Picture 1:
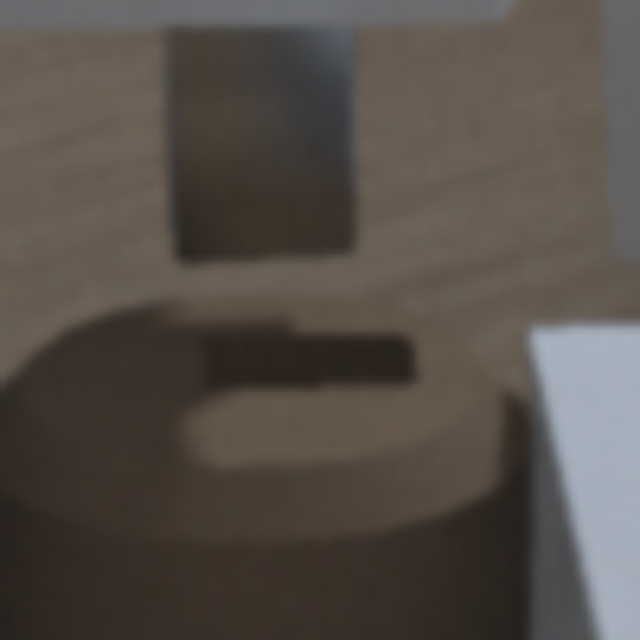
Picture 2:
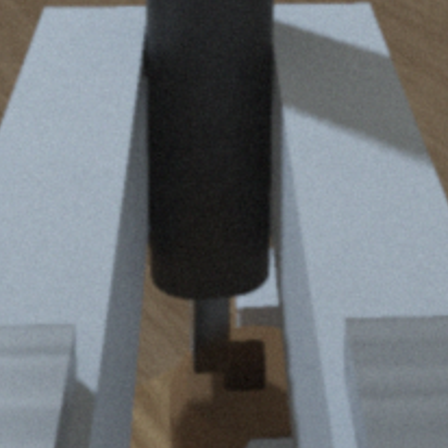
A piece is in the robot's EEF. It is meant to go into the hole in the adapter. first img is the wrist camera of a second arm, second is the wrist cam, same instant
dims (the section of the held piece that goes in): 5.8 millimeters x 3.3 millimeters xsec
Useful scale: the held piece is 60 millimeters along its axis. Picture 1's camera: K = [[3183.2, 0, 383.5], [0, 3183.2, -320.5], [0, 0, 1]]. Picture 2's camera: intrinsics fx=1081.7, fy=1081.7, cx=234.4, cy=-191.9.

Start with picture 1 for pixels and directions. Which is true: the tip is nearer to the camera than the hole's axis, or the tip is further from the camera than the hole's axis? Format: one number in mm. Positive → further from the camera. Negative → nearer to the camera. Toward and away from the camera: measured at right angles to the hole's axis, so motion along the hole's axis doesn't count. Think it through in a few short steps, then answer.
Picture 1: tip at (261, 241), hole at (307, 360)
Picture 2: tip at (208, 351), hole at (244, 364)
Let g be the gap along the axis, d the offset away from picture 1's camera, and s the offset to the right in picture 1
s ≈ -1.4 mm
In picture 1 it looks 3.7 mm out along the axis: 0.91 g + 0.41 d = 3.7
In picture 2 it looks -3.3 mm across the axis (right is positive): -1.0 d - 0.03 s = -3.3
Solving: g = 2.6 mm, d = 3.3 mm
=> 3.3

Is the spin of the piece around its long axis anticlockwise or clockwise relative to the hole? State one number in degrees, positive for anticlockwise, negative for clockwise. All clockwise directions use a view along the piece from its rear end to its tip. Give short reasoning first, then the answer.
Across its tip, its midline runs from (168, 246) to (353, 236)
Matched to the hole, that would run from (168, 243) to (354, 240)
So it's rolled about 5° anticlockwise
=> 5

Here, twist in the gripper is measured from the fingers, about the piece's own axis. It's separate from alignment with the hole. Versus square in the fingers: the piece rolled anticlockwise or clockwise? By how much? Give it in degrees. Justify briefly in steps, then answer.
Across its tip, its midline runs from (168, 246) to (353, 236)
Square in the fingers, that would run from (168, 243) to (354, 240)
So it's rolled about 5° anticlockwise
=> Anticlockwise, 5 degrees
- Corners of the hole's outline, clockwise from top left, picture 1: (199, 335), (412, 332), (419, 387), (197, 390)
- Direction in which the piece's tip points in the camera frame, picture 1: [0.00, 0.98, 0.21]
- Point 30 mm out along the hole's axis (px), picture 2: (244, 62)
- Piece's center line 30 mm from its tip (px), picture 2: (208, 41)
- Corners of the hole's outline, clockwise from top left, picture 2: (221, 340), (264, 339), (268, 390), (223, 391)
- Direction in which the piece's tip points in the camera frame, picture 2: [-0.01, 0.98, 0.20]
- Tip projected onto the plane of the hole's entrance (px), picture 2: (208, 376)
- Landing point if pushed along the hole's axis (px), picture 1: (262, 318)

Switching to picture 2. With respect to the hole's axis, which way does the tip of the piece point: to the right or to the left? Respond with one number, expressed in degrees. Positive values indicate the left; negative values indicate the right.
1
